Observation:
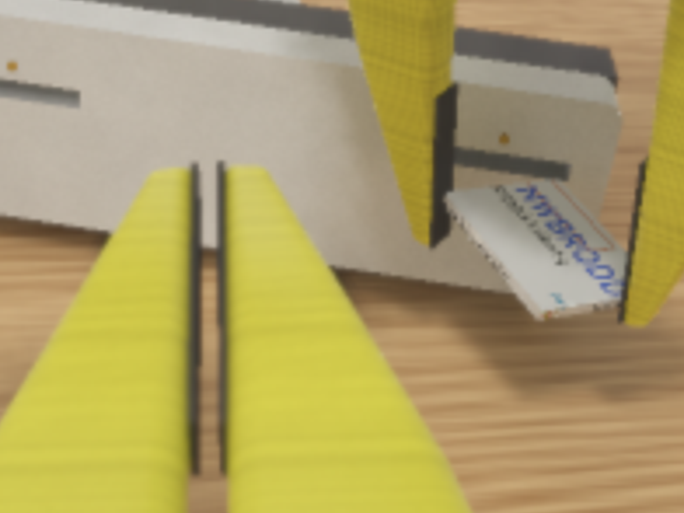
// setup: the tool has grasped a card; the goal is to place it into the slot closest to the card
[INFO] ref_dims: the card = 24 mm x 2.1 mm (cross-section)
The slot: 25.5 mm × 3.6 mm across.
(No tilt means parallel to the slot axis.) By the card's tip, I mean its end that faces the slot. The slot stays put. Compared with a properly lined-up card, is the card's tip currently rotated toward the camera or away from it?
The tip is rotated 22° toward the camera.
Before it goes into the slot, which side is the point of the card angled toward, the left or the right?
It's angled toward the left.
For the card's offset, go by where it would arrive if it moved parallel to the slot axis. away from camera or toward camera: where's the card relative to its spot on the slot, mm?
away from camera, 1.4 mm
